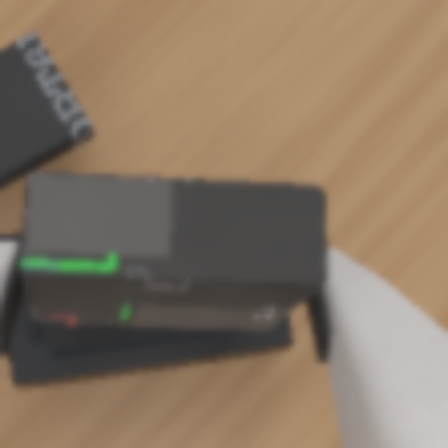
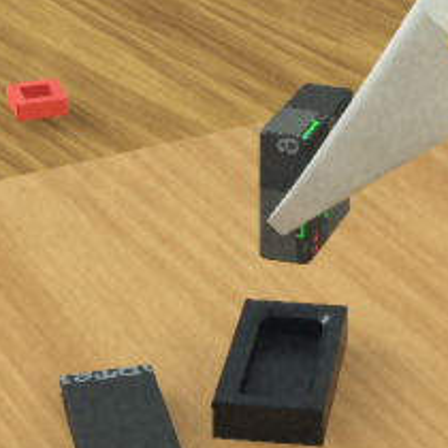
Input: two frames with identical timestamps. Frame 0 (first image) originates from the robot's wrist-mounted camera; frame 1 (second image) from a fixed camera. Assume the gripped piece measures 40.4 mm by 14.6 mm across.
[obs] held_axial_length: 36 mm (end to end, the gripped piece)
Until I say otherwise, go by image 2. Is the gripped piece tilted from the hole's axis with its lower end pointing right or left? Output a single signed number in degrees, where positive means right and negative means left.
-0.8

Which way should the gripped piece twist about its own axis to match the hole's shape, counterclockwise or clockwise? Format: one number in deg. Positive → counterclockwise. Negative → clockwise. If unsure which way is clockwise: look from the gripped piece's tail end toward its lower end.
+9.7

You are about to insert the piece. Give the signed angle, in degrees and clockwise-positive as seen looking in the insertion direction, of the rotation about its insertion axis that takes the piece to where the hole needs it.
-9.7°

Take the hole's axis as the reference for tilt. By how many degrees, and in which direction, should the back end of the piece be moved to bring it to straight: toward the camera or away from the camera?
4.5°, toward the camera

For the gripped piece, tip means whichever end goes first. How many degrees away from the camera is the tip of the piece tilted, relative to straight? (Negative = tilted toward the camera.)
-4.5°
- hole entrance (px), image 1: (142,289)
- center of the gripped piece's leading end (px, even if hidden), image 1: (155,283)
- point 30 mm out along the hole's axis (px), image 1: (140,257)
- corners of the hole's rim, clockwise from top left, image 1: (26,259), (244,228), (260,318), (37,351)
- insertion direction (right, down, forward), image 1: [-0.01, 0.29, 0.96]
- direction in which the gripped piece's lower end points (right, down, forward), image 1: [-0.09, 0.30, 0.95]
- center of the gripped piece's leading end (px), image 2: (305,233)
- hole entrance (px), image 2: (282,351)
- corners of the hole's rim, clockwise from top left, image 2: (262,309), (325,314), (304,395), (236,390)
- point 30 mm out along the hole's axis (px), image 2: (282,258)
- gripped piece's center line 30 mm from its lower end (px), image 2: (307,131)
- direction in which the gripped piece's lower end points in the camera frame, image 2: [-0.03, 0.90, 0.44]
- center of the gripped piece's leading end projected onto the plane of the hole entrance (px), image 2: (305,350)
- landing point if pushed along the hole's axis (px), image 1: (154,319)

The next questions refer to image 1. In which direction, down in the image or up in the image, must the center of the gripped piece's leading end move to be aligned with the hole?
up

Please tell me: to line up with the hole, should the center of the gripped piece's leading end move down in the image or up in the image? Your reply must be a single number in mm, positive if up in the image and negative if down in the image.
+6
